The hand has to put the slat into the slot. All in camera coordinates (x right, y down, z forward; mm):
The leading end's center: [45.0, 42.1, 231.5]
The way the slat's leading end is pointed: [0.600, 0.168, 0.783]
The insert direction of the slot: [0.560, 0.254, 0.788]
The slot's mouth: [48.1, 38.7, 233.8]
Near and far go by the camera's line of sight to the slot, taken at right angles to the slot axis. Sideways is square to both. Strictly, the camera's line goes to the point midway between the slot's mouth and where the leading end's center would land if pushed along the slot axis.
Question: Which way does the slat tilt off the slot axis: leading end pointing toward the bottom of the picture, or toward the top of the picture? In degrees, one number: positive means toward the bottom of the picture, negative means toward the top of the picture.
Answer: -5

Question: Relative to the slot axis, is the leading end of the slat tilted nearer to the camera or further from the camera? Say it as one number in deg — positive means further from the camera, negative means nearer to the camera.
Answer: -1

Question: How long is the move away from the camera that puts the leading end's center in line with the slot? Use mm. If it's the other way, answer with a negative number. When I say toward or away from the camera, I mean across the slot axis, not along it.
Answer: -0.5

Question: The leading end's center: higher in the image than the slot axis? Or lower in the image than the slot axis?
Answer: lower
